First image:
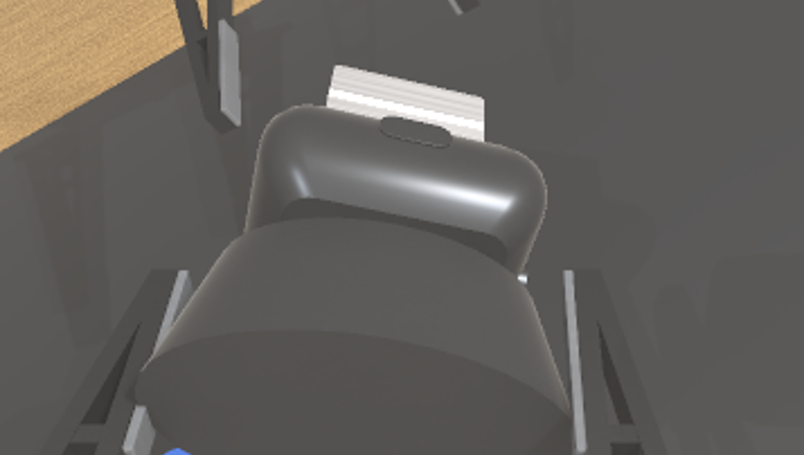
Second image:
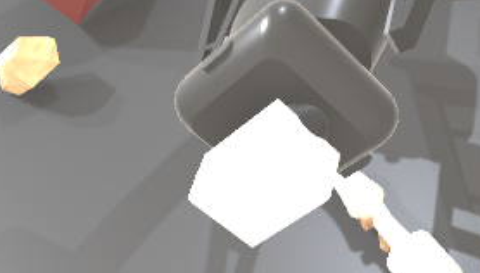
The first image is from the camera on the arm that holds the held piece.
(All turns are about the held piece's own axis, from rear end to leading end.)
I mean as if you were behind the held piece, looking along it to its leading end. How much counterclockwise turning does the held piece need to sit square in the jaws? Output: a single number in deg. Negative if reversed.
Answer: 15.4

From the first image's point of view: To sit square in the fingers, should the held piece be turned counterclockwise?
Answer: yes

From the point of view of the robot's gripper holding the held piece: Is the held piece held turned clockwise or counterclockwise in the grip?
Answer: clockwise

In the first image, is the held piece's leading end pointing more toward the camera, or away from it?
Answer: away
